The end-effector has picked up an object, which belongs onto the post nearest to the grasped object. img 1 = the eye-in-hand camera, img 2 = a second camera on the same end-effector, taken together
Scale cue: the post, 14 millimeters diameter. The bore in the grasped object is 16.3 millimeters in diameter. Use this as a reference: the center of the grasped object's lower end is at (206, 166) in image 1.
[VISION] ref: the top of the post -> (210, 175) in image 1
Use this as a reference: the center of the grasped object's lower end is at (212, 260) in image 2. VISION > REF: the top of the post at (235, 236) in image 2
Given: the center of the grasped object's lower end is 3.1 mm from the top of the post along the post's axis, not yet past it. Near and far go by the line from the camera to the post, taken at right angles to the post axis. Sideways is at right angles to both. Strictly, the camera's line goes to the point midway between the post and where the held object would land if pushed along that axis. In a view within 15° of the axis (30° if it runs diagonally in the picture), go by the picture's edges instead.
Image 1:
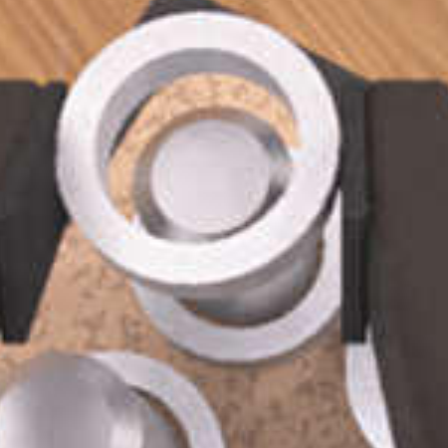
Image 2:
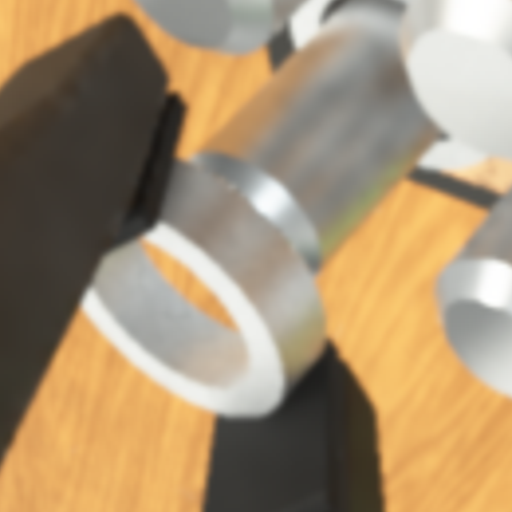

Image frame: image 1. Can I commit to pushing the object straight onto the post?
Yes. It's lined up and straight, so slide it straight on.
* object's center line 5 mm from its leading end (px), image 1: (198, 147)
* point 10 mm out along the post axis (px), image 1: (193, 137)
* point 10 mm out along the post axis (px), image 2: (156, 319)
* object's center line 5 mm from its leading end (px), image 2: (173, 302)
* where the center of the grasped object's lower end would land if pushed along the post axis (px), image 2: (236, 234)
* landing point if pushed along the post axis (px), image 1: (211, 178)
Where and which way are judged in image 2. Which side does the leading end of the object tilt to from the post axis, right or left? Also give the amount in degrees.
0°
